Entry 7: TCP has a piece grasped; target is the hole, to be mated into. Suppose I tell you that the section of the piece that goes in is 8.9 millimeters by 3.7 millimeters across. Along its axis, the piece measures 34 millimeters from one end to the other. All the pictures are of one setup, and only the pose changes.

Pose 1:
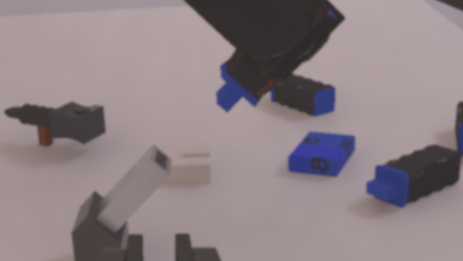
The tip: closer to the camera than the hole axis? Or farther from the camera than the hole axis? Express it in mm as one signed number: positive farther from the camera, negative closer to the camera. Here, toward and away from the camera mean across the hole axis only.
-4.8
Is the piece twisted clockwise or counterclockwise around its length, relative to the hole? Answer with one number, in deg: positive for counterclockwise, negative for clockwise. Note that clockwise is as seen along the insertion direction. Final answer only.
1
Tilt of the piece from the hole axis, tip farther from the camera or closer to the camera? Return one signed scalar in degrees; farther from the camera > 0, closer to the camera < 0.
0

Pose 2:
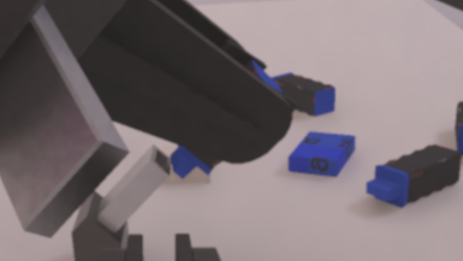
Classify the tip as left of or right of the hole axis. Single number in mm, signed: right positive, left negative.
4.3
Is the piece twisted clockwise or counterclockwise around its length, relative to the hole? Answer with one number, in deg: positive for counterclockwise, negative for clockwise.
12

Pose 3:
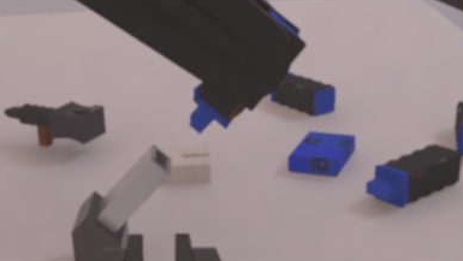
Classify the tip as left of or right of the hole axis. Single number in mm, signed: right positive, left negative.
0.1
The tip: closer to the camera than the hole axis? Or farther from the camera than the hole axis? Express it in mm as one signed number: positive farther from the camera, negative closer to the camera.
0.0
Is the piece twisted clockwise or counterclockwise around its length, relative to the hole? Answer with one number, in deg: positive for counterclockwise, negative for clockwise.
0
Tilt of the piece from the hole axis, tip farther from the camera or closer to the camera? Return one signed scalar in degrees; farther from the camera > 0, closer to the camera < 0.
0

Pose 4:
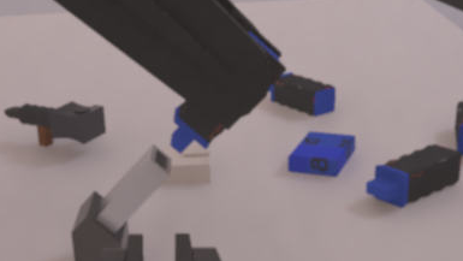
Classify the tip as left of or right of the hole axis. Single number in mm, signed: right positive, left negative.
0.0
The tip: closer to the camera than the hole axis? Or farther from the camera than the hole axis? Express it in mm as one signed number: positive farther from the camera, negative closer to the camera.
0.0
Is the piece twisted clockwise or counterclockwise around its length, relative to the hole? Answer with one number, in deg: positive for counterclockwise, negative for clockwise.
0
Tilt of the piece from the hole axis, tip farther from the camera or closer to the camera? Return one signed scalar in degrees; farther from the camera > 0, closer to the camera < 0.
0

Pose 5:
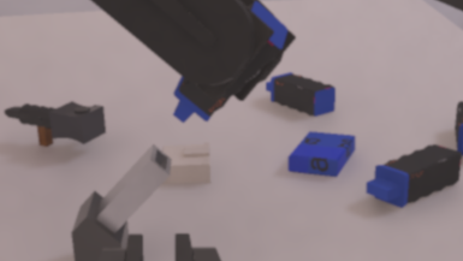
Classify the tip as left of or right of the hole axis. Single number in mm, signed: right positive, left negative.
-5.0
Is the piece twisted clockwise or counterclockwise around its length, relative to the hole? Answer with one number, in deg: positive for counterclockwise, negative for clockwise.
0
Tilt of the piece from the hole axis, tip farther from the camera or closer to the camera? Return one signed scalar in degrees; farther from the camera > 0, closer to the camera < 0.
18

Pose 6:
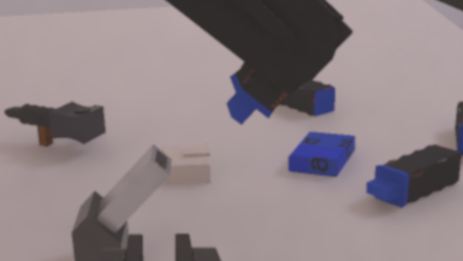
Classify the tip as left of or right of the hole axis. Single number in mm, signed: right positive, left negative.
5.5
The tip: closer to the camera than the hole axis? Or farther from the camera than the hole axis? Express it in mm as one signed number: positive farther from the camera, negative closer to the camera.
-2.2
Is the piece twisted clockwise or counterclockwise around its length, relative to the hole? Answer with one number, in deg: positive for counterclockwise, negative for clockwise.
9
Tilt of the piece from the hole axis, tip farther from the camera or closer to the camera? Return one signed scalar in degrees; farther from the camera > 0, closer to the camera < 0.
0

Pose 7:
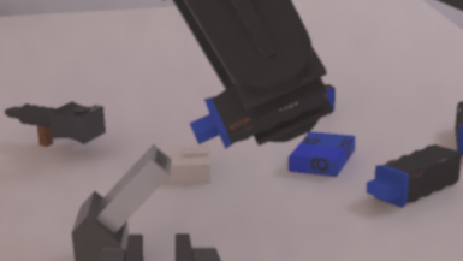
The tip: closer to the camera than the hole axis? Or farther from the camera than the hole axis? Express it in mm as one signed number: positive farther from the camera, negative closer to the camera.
-6.8
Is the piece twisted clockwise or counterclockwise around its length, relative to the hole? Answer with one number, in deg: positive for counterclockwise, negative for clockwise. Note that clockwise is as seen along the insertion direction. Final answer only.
-33
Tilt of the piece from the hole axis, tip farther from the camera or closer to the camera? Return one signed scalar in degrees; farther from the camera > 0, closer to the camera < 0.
-16

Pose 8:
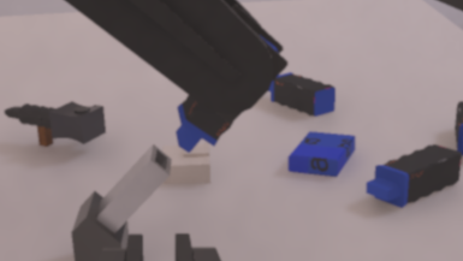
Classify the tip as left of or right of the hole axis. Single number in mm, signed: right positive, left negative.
0.9
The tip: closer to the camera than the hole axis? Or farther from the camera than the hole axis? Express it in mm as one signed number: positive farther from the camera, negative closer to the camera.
2.5
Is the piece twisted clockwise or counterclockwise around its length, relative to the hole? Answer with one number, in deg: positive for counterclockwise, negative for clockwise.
10
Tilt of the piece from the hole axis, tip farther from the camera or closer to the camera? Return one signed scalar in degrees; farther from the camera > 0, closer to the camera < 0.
1
